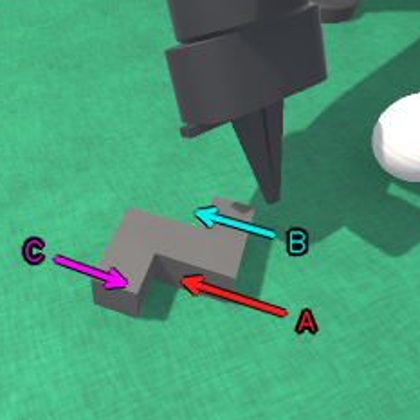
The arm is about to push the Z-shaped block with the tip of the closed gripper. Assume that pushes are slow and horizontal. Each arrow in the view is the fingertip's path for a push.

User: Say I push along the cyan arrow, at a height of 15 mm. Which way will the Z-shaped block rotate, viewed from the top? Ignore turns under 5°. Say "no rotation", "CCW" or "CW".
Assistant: CCW
